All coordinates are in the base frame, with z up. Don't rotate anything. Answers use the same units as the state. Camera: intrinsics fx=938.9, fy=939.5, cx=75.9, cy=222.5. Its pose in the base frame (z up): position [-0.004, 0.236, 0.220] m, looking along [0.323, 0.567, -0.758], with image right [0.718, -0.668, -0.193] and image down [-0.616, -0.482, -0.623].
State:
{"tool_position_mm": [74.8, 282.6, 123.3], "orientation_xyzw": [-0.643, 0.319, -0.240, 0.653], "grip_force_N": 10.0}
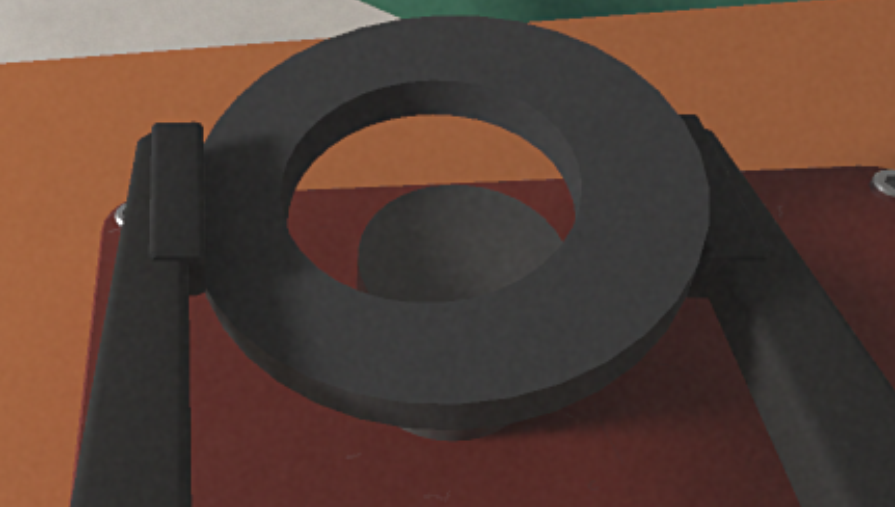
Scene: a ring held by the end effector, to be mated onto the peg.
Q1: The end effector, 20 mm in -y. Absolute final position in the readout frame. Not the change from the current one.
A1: [74.8, 262.6, 123.3]
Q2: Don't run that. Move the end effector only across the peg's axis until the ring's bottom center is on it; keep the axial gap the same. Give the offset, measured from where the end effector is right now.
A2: [0.0, -5.8, 0.0]
